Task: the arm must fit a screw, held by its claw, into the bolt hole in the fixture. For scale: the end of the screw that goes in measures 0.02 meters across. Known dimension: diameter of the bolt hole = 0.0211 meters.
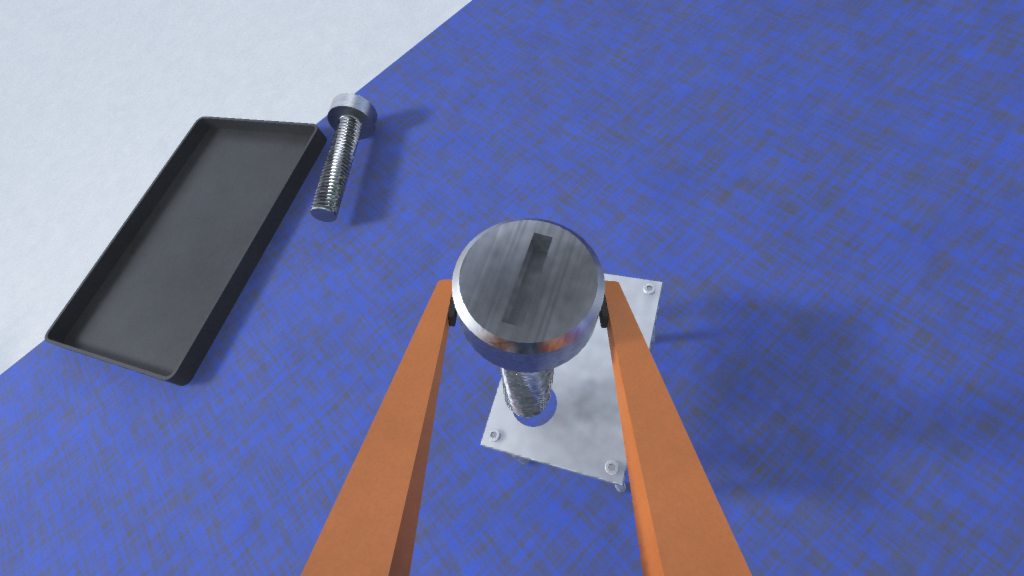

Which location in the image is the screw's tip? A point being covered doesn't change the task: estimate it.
(527, 395)
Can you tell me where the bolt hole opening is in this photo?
(534, 403)
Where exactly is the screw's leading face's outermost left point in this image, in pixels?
(506, 395)
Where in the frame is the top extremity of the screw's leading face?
(526, 375)
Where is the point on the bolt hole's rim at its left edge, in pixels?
(511, 405)
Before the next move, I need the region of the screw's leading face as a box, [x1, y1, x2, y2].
[506, 375, 548, 416]
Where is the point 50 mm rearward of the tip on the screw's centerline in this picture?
(527, 357)
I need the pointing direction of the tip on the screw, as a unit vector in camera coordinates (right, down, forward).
[0.02, 0.45, 0.89]
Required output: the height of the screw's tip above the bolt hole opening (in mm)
13.4 mm
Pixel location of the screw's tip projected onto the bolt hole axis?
(527, 395)
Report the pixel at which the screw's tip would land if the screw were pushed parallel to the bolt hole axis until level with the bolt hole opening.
(533, 403)
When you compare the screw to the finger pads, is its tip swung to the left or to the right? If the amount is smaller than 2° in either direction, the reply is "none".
none
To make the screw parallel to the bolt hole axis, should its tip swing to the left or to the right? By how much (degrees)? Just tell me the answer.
right, 12°
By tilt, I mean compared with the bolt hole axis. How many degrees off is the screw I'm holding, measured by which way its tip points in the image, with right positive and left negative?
-12°
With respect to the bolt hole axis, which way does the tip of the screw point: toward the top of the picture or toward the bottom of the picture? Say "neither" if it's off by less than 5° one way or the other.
neither
